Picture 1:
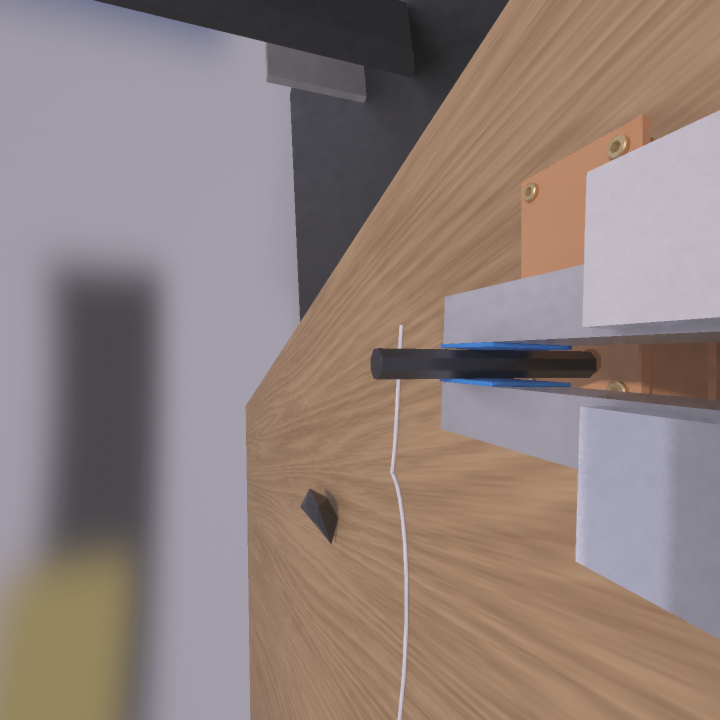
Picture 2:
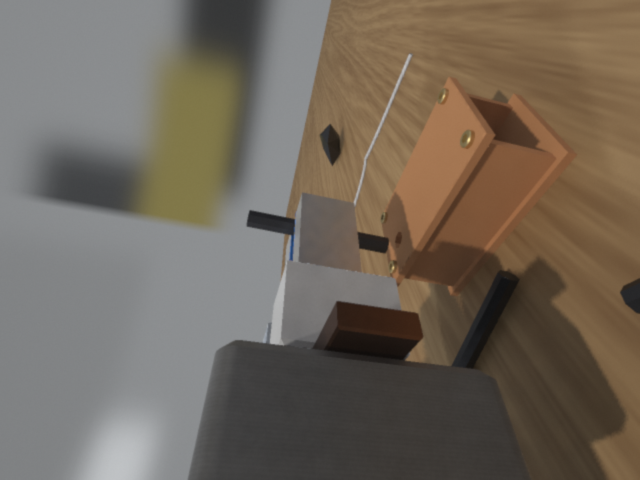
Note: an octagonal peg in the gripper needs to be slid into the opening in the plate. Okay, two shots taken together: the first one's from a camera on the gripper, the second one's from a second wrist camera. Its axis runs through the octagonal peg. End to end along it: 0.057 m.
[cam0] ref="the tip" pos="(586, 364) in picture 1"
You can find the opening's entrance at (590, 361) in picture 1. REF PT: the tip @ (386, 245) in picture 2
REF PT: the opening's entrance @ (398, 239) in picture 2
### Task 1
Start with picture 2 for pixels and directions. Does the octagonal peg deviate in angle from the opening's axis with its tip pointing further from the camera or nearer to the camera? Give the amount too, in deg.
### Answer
1 degree nearer

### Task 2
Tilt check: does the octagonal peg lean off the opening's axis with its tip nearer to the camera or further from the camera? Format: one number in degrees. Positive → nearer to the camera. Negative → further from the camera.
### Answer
1

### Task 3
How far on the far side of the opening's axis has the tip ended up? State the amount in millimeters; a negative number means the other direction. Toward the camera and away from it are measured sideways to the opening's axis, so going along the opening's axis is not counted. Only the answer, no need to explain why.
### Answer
-3

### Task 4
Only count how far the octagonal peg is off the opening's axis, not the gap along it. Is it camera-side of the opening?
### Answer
Yes.

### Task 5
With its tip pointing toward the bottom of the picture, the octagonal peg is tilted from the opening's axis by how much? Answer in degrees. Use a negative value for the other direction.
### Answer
1
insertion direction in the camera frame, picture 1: [0.94, 0.01, 0.33]
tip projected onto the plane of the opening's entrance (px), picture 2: (399, 248)
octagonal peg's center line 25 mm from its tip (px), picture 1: (502, 364)

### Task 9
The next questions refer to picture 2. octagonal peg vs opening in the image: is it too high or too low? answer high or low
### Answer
low

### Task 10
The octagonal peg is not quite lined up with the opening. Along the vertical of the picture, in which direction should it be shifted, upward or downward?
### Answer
Upward
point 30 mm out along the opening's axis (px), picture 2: (329, 227)
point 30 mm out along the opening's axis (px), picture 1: (495, 361)
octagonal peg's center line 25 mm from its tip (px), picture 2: (327, 234)
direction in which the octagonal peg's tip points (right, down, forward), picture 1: [0.95, 0.01, 0.31]
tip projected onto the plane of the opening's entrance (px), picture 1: (603, 364)

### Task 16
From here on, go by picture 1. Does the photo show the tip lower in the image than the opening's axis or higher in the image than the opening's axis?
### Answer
lower

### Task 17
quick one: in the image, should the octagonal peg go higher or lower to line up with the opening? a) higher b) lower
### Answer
a
